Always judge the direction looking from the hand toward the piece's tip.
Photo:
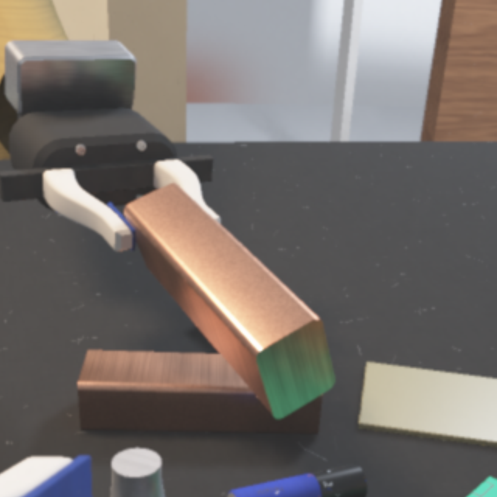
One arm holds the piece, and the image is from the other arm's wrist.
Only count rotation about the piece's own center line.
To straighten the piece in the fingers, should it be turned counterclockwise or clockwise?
Counterclockwise
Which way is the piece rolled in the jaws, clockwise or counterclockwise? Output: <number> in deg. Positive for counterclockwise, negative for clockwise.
-22
